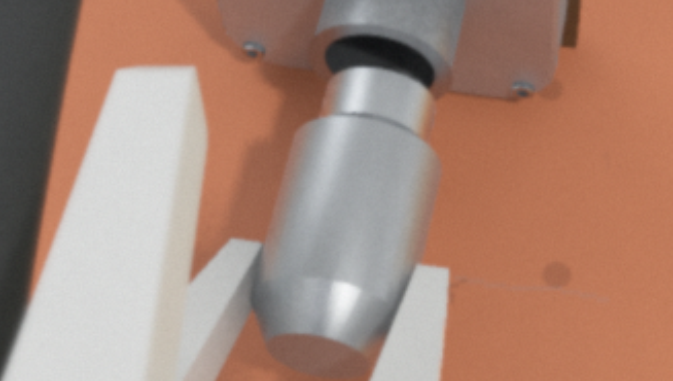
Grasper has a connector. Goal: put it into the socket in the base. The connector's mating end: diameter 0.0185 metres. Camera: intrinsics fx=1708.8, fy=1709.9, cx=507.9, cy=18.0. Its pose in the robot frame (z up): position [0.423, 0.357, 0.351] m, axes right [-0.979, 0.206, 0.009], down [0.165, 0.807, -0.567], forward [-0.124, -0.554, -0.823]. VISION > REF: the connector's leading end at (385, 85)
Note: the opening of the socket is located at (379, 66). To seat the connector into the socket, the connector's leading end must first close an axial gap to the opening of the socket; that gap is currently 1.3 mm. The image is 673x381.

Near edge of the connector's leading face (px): (390, 65)
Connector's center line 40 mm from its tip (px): (331, 301)
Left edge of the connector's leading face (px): (347, 75)
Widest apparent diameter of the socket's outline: 113 px
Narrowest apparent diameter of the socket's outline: 59 px
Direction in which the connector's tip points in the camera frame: [0.17, -0.81, 0.56]
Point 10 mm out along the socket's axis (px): (367, 117)
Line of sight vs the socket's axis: 58°
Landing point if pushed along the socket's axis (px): (386, 78)
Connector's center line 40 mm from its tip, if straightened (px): (331, 301)

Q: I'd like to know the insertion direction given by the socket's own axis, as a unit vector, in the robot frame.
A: [-0.36, -0.93, 0.00]

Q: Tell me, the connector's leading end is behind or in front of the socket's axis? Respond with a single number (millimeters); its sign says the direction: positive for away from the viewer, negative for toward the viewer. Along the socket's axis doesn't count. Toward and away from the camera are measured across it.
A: +3

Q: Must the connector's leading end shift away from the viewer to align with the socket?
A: No

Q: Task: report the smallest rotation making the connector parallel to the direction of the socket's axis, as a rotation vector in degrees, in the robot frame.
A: [0, 0, 0]

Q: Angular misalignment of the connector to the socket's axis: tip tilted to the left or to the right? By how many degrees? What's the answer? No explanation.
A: 0°

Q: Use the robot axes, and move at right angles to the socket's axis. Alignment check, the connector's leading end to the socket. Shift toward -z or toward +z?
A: +z

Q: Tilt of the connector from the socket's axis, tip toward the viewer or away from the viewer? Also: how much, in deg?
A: 0°

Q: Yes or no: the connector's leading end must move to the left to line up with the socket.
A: Yes

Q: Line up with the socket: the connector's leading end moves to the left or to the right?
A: Left
